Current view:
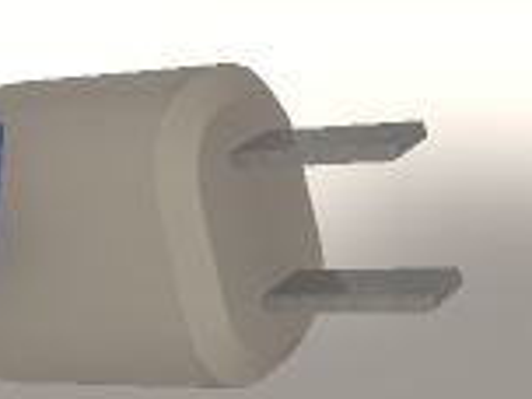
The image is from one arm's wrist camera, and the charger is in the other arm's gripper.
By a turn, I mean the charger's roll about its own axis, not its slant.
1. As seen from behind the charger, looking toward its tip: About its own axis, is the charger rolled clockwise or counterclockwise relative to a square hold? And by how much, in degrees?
27.9° clockwise
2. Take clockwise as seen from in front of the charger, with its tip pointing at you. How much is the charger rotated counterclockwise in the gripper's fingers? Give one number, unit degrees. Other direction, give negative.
27.9
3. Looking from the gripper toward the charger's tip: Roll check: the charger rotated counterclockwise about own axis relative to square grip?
no
